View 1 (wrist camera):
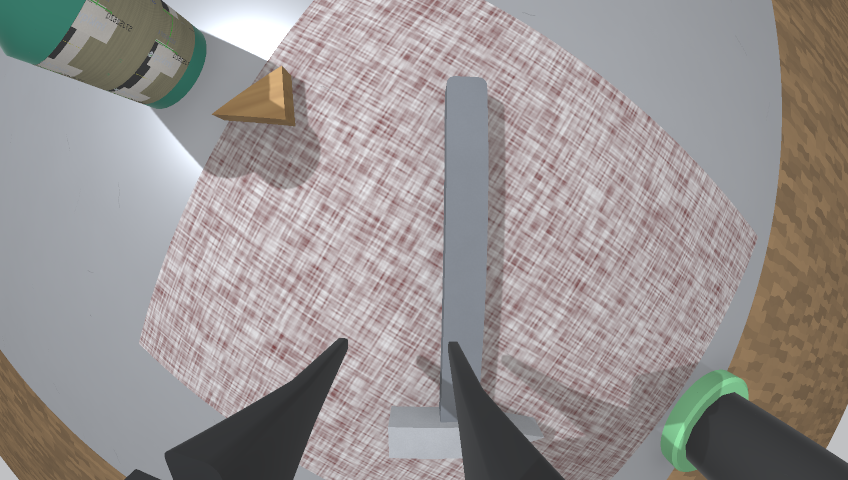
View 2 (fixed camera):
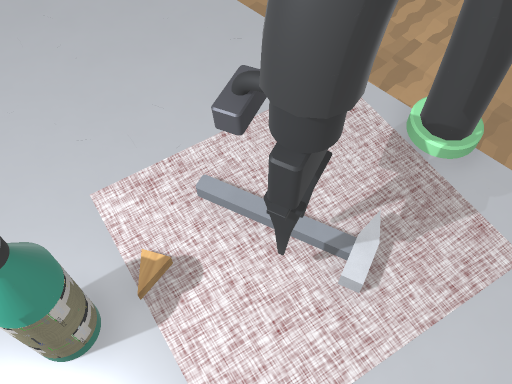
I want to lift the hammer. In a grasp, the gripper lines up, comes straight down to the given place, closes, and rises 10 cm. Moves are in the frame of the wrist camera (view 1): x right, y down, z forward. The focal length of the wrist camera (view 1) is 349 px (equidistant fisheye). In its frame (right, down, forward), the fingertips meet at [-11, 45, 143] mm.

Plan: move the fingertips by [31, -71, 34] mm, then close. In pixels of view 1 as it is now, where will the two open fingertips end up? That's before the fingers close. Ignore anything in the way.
[420, 188] and [503, 190]

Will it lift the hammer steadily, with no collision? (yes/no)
no

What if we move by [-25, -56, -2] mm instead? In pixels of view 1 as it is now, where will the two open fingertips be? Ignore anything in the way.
[290, 213] and [389, 214]

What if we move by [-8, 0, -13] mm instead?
[321, 351] and [429, 356]

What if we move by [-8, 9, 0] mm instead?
[330, 362] and [428, 366]
